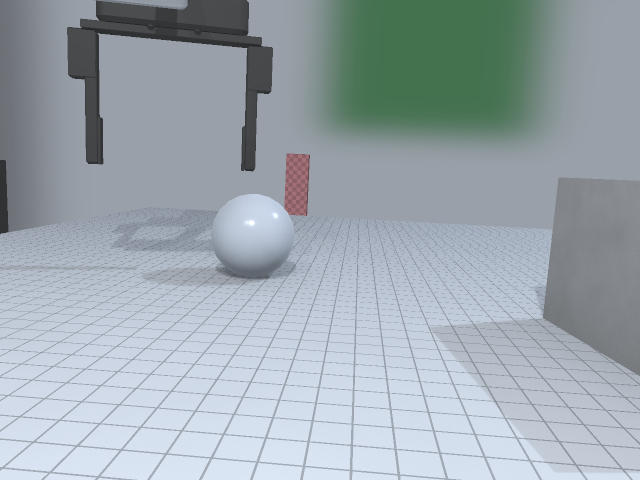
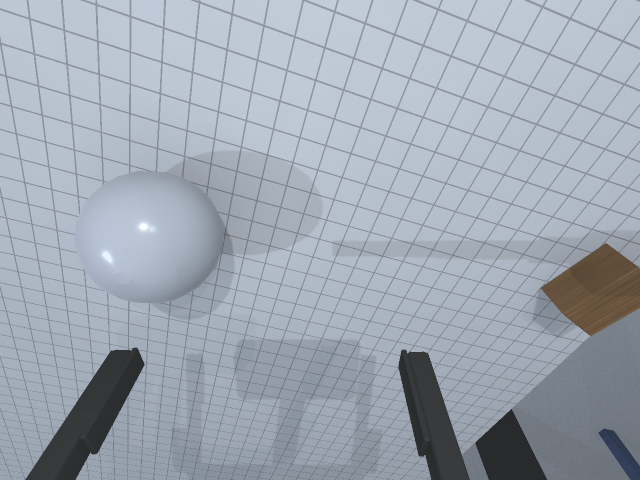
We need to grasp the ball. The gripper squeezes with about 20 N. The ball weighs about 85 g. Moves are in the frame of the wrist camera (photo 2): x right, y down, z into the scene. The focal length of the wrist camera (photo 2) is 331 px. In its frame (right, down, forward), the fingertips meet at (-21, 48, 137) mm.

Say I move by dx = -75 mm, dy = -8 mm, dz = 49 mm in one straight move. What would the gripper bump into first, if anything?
Nothing

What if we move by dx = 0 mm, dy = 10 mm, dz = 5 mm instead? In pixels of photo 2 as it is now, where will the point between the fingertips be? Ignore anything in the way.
(272, 374)

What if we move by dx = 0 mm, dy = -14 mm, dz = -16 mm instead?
(264, 334)

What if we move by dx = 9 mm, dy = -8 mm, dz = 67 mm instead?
(300, 304)

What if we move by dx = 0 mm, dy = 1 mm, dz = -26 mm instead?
(258, 387)
